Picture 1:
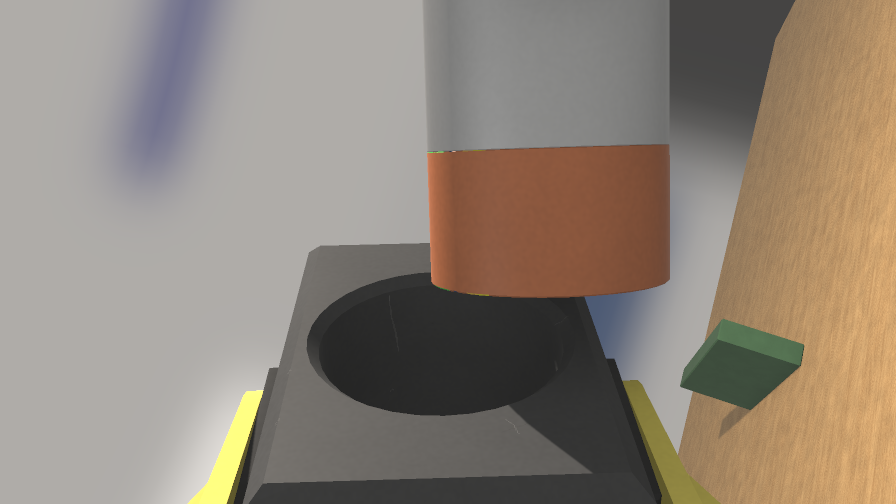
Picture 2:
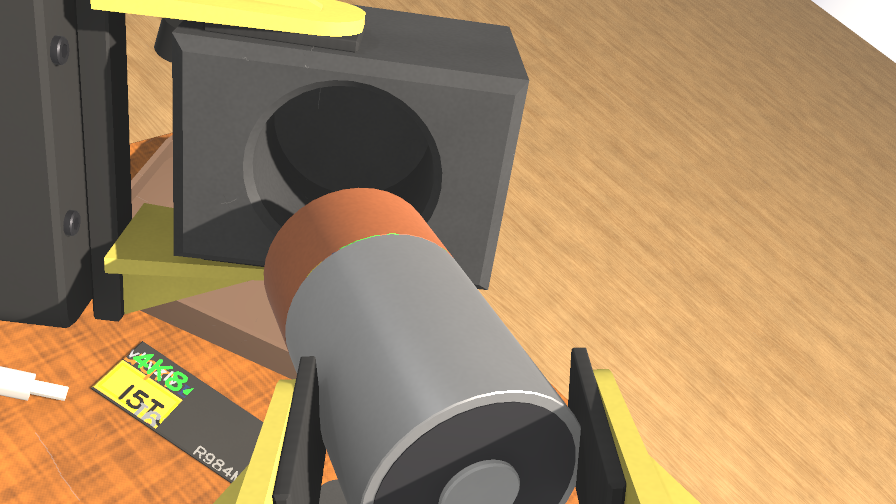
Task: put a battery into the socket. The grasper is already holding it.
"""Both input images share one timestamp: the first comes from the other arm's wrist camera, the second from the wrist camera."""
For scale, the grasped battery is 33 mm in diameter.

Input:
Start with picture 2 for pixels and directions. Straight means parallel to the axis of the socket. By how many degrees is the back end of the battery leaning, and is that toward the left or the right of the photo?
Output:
20°, toward the right.
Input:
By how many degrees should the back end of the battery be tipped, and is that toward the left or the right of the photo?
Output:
20°, toward the left.
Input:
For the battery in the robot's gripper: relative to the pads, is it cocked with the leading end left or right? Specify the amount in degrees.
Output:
left, 20 deg
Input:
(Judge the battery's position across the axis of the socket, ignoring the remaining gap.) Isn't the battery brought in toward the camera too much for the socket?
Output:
No
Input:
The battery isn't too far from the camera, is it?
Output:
Yes, it is.
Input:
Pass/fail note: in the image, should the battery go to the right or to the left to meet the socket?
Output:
To the left
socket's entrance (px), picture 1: [440, 333]
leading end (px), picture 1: [548, 280]
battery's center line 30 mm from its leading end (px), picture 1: [544, 62]
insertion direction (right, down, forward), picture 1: [0.01, 0.90, 0.44]
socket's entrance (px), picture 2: [343, 176]
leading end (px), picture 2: [350, 265]
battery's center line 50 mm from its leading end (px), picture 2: [447, 437]
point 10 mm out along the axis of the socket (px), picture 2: [338, 199]
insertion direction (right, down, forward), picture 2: [-0.03, -0.48, 0.88]
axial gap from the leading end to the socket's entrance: 6 mm
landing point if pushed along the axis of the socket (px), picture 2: [352, 249]
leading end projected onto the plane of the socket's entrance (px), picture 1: [547, 319]
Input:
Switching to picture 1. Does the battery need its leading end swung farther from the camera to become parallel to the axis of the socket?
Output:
yes
